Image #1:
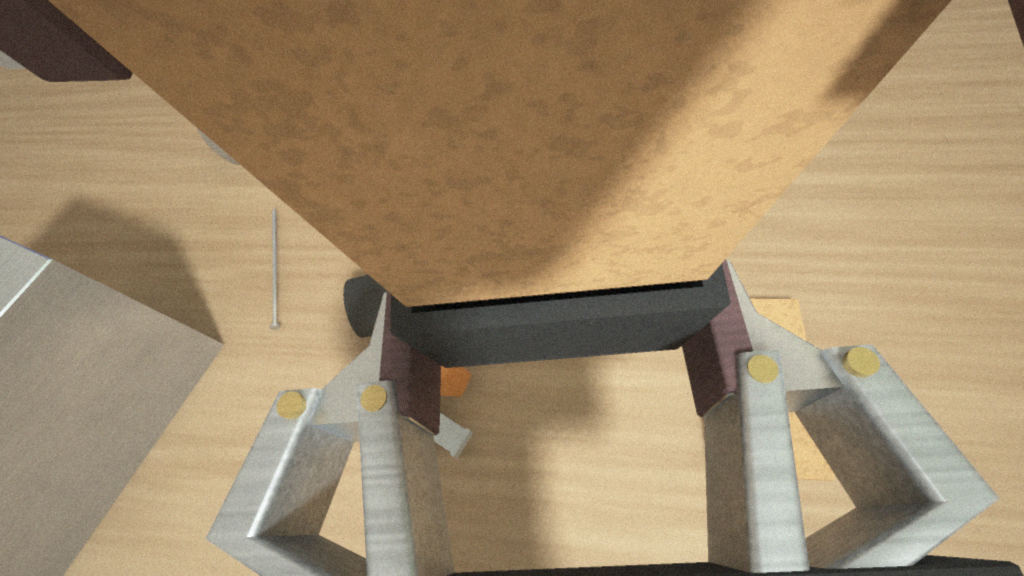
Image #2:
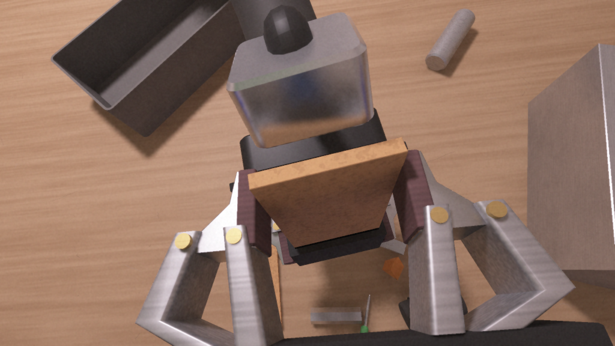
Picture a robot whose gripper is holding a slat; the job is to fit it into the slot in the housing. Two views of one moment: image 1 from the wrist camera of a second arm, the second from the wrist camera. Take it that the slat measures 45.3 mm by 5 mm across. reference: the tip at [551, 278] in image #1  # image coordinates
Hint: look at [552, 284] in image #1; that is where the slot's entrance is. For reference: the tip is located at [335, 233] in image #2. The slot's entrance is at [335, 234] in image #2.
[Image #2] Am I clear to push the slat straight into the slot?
Yes. It's lined up and straight, so push it straight in.
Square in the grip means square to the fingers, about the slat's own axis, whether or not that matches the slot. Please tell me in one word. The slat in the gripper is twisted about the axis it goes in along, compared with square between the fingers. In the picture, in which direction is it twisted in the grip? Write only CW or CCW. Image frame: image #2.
CCW
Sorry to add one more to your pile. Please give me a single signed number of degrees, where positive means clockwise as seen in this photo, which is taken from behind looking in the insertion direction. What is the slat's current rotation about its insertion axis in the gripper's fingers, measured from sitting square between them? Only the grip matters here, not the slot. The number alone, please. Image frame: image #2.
-8
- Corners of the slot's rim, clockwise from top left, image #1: [411, 281], [697, 254], [703, 286], [411, 313]
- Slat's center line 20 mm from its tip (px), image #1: [546, 219]
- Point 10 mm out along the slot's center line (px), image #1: [549, 260]
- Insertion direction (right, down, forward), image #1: [0.11, 0.31, 0.94]
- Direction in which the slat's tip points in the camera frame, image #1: [0.11, 0.31, 0.94]
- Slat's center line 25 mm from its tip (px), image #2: [333, 218]
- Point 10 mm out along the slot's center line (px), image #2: [335, 229]
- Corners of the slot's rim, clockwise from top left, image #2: [293, 239], [375, 219], [378, 229], [294, 249]
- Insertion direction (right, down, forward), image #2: [0.12, 0.44, 0.89]
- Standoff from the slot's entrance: 2.8 mm
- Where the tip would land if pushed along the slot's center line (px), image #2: [335, 234]
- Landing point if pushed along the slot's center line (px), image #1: [552, 284]
